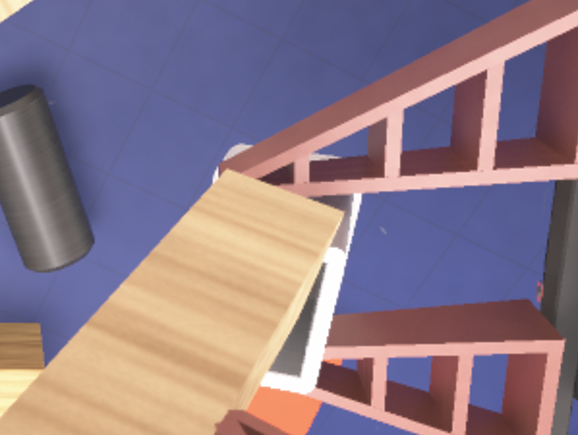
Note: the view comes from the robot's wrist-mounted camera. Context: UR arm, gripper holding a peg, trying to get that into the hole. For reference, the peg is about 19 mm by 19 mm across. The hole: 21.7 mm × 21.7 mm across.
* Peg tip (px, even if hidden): [264, 242]
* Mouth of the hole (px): [250, 311]
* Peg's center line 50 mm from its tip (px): [159, 390]
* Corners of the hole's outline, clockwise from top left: [200, 243], [326, 263], [299, 377], [181, 355]
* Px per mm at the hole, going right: 5.7
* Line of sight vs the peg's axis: 25.4°
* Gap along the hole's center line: 14 mm
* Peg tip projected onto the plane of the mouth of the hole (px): [273, 219]

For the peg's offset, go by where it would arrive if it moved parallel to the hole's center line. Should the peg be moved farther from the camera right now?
Yes

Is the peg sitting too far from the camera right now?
No

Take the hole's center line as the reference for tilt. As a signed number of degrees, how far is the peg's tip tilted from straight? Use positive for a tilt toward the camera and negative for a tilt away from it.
+7.7°

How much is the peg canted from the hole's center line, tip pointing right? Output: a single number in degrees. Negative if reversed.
+6.7

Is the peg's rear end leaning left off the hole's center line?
Yes

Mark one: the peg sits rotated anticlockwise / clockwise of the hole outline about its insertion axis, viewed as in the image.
clockwise

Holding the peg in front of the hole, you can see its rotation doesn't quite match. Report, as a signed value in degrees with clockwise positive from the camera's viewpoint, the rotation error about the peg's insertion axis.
+10.2 degrees
